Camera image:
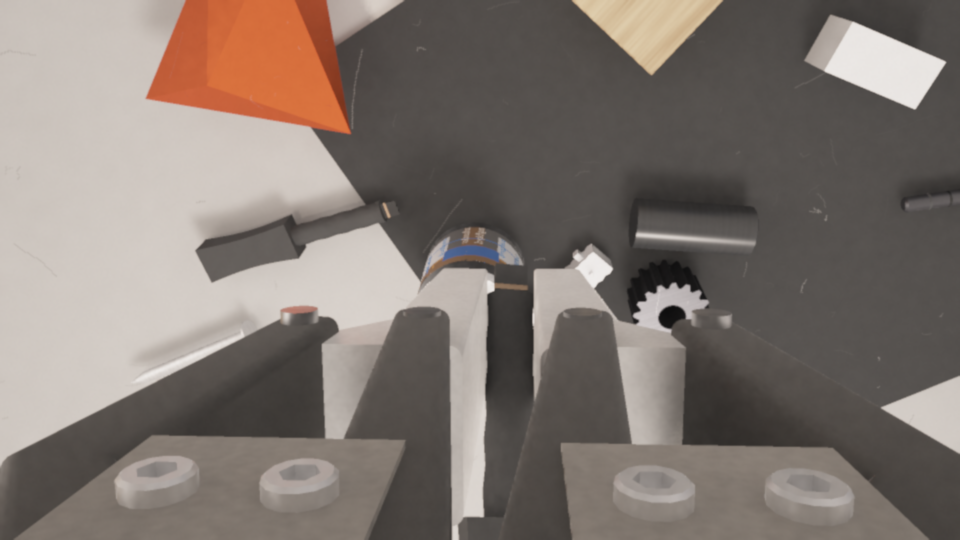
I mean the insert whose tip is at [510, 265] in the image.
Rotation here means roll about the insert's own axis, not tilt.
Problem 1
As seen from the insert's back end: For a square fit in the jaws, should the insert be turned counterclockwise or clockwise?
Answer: counterclockwise

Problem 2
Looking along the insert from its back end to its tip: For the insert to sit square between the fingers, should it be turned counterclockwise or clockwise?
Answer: counterclockwise

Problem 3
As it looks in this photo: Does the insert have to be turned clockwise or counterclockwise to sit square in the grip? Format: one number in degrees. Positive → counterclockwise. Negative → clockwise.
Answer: 12
